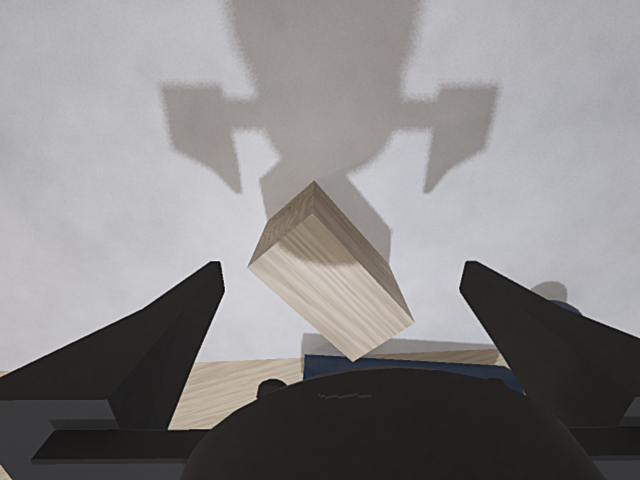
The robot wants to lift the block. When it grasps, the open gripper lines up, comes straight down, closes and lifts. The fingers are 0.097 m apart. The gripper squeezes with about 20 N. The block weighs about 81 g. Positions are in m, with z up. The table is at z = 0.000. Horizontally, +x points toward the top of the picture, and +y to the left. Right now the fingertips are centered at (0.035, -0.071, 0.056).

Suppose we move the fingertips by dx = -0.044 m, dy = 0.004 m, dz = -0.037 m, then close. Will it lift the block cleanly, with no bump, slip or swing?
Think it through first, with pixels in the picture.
Open fingertips: (244, 307) and (411, 306)
Their height above the table: 0.020 m
Way in: clear.
The fingers overlap it by 0.034 m from their tips.
They meet a corner or a slope.
That's too steep for friction to hold.
Answer: No.

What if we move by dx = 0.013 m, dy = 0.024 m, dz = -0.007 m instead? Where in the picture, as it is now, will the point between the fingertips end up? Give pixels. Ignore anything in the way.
(282, 239)

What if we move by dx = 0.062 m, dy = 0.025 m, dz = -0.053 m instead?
(287, 106)

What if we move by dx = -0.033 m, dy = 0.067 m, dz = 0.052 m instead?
(123, 467)

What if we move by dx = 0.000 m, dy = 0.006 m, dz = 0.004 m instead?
(328, 281)

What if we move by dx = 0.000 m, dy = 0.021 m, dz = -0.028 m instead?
(296, 245)

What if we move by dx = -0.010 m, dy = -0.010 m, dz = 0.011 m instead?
(370, 312)
